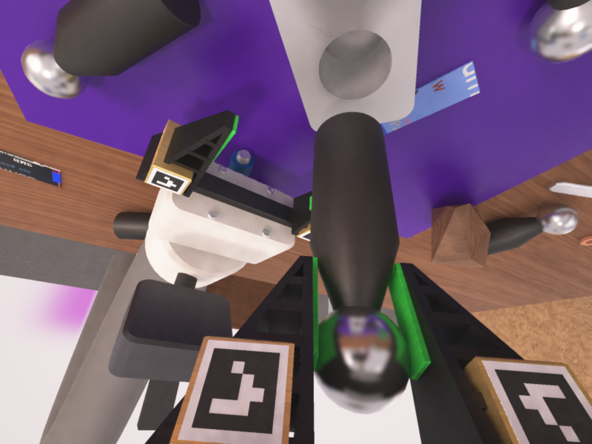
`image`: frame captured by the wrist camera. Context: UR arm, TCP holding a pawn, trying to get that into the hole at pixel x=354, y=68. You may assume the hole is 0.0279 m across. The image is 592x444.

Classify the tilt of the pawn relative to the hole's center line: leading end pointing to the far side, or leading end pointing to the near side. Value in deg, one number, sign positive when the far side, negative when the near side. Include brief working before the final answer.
If it were straight, the pawn would be seen about 45° from end-on
It's seen about 42° from end-on
Its rear end leans 45 - 42 = 3° to the near side, so its leading end points to the far side
Final answer: 3
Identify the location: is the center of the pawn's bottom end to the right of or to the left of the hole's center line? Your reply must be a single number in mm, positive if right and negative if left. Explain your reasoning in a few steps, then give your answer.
Leading end at (348, 140), hole at (354, 68)
Gap along the axis ≈ 20.6 mm
Pushed straight in, it lands at (347, 106)
Its miss has a component of 8.8 px left
Scale that way ≈ 2.47 px/mm
Offset = 8.8 / 2.47 = 3.6 mm
Final answer: -3.6
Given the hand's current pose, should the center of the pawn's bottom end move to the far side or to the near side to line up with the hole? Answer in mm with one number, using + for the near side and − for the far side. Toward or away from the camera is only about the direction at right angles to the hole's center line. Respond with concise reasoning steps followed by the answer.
Leading end at (348, 140), hole at (354, 68)
Gap along the axis ≈ 20.6 mm
Pushed straight in, it lands at (347, 106)
Its miss has a component of 36.2 px to the far side
Scale that way ≈ 2.15 px/mm
Offset = 36.2 / 2.15 = 16.8 mm
Final answer: 16.8
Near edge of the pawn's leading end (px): (346, 112)
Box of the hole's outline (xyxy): [318, 30, 391, 99]
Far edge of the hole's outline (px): (355, 99)
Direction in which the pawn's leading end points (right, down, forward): [0.07, -0.84, 0.53]
